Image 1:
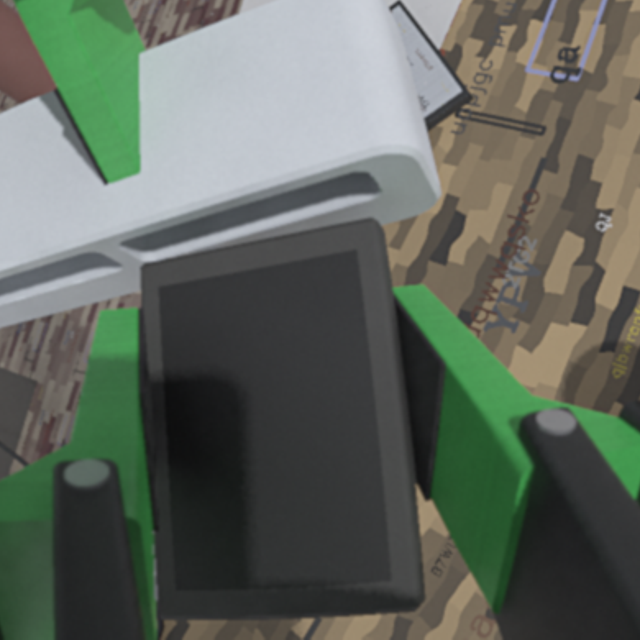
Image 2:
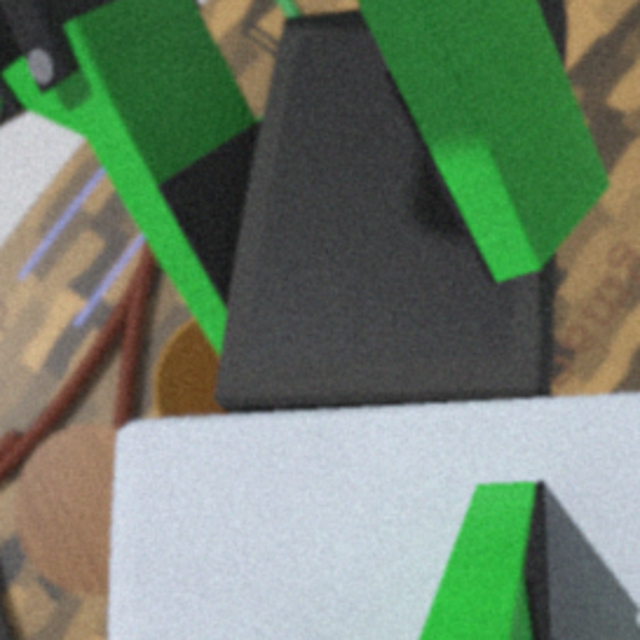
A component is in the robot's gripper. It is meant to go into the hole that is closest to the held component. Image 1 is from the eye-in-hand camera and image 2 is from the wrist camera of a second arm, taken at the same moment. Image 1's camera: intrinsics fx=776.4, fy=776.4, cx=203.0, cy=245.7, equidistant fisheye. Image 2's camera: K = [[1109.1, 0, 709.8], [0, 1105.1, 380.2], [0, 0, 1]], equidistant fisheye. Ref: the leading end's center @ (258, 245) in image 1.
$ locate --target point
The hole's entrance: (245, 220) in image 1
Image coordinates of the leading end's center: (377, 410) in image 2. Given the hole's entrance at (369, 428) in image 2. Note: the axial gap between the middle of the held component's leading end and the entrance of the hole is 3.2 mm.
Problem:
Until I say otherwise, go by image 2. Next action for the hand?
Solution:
Tilt the component's tail end 4° left and 3° to the near side, pivoting on its leading end. Roll it 4° counterclockwise, as seen from its tail end. Move the component 0.40 cm to the near side. Then push it straight in.
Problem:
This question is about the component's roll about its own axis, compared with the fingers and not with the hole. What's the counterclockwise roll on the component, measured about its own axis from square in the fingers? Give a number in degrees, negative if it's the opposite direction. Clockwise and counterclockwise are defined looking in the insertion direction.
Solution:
25
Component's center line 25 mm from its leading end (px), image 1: (271, 395)
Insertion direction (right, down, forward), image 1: [-0.08, -0.91, 0.40]
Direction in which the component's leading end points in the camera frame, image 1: [-0.06, -0.94, 0.33]
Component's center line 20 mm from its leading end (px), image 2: (391, 261)
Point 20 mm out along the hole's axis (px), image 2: (374, 268)
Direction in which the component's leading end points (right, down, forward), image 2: [0.02, 0.94, -0.35]
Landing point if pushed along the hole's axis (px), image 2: (377, 436)
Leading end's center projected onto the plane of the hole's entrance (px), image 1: (256, 228)
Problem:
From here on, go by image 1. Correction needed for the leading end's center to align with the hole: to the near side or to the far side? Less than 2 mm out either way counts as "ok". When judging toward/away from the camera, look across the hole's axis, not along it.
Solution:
Near side
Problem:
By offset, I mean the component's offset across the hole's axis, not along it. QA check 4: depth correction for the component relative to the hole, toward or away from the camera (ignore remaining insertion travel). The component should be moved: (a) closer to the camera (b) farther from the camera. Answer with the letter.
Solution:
a
